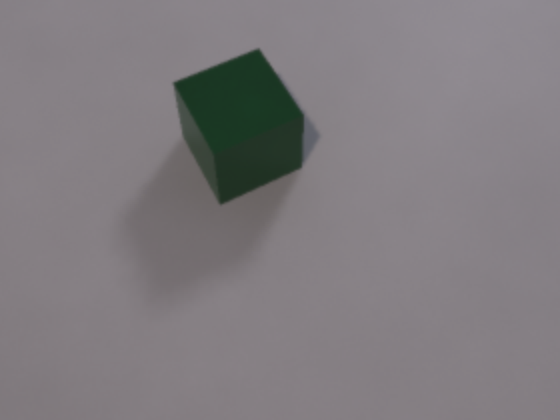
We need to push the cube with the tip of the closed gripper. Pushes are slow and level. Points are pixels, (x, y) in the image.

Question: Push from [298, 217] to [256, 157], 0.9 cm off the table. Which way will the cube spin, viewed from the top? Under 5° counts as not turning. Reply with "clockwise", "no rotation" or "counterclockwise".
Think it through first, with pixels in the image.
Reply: In the image, it goes mostly up.
The center of mass is at [239, 126]. Projected to the push's height, it's at [240, 132].
The push's line passes through the center of mass.
Pushing up, through the center of mass, slides it with almost no turn.
Answer: no rotation
